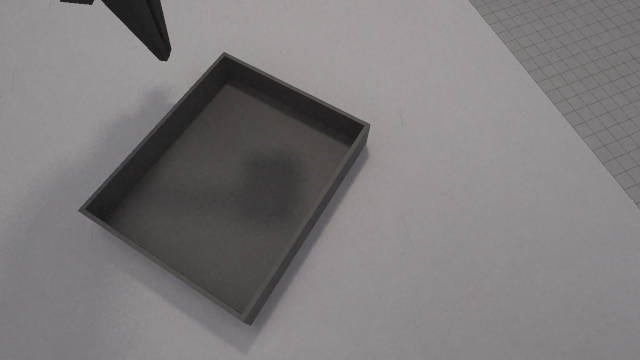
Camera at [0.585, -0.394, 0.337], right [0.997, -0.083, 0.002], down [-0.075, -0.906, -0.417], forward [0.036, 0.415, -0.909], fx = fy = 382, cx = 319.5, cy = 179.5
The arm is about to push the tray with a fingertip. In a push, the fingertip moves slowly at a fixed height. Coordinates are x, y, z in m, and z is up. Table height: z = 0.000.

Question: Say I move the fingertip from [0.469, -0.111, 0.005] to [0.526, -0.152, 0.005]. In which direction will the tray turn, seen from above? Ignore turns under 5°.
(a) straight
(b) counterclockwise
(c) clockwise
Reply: c
